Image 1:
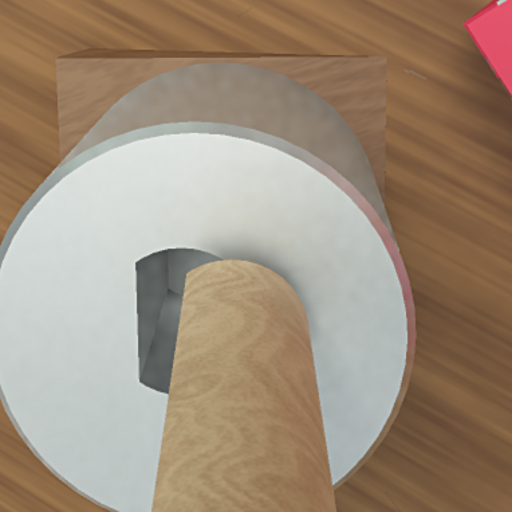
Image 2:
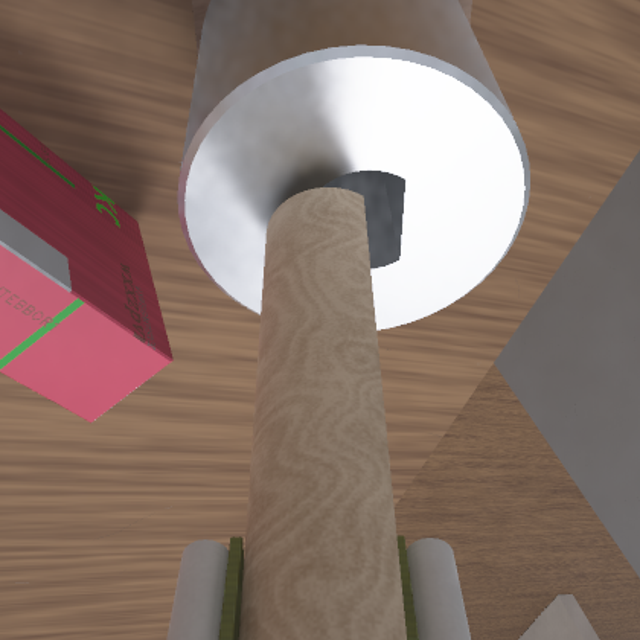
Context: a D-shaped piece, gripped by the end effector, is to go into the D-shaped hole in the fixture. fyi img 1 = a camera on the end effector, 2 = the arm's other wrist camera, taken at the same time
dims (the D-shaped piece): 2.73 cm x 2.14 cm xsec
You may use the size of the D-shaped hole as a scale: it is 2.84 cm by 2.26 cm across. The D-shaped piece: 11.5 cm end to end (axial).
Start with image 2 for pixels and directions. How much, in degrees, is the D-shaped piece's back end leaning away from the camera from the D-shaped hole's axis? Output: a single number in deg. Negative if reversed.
-1.3

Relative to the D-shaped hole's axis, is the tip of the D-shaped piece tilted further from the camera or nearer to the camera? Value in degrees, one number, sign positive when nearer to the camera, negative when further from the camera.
-1.3

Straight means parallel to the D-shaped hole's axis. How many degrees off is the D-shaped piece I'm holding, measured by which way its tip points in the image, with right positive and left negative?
2.0°

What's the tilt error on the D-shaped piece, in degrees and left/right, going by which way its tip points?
2.0° right
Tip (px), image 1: [231, 333]
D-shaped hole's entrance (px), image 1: [182, 322]
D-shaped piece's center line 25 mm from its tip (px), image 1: [230, 396]
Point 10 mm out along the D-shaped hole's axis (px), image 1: [177, 343]
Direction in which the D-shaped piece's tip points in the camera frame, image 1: [0.01, -0.21, 0.98]
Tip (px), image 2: [327, 238]
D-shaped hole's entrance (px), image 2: [366, 222]
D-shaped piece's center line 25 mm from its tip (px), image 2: [329, 314]
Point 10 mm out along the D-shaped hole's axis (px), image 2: [370, 250]
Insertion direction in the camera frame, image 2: [-0.04, -0.61, 0.79]
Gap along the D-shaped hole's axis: 5 mm
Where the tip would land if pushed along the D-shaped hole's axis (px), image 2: [326, 224]
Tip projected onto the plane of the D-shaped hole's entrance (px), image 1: [233, 322]

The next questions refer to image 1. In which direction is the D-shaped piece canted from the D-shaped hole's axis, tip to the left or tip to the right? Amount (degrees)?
2.3° left

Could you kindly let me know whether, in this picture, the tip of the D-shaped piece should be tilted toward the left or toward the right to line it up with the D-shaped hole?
The tip should be tilted toward the right.
